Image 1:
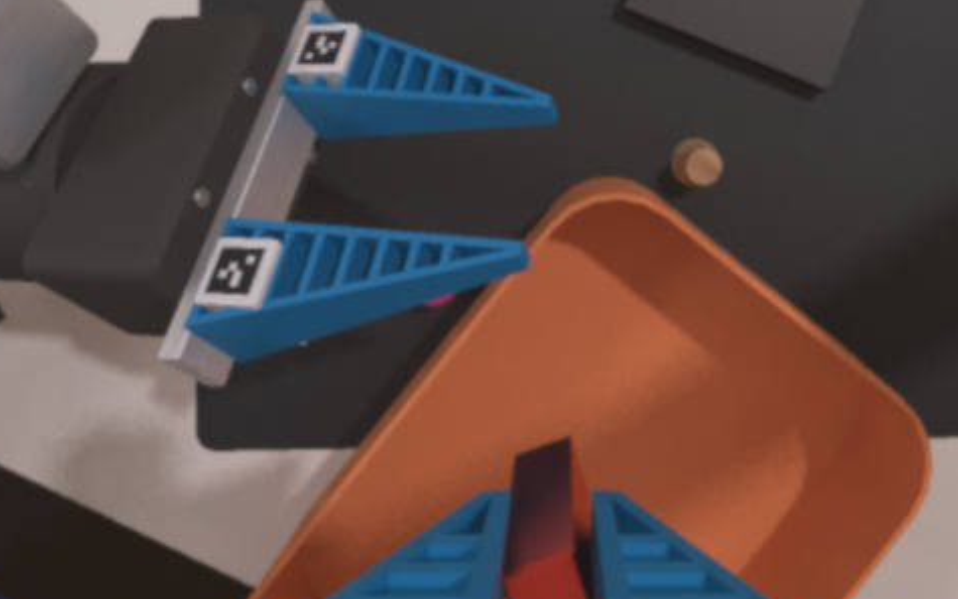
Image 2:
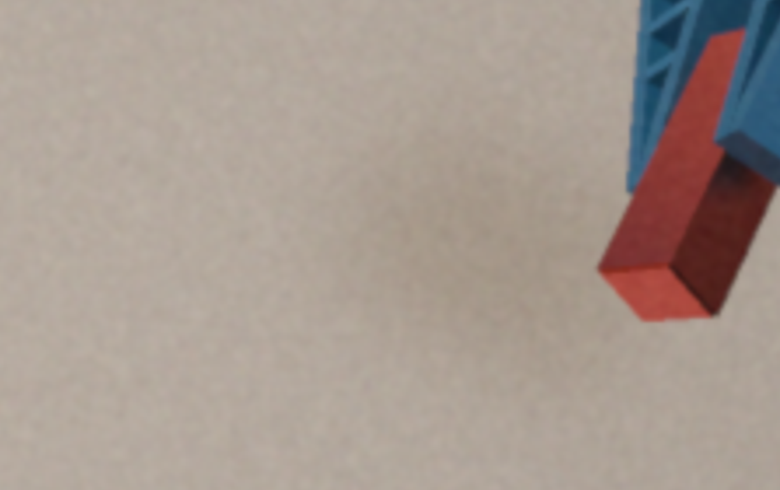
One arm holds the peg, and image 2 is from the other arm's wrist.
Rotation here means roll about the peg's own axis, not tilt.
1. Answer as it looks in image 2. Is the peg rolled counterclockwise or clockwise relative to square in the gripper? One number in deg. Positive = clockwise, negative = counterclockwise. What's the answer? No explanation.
19

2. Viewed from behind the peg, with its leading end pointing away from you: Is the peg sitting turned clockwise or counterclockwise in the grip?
Counterclockwise

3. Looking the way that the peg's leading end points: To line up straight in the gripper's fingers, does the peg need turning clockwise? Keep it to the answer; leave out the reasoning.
Yes

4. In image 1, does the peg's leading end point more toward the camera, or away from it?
Away
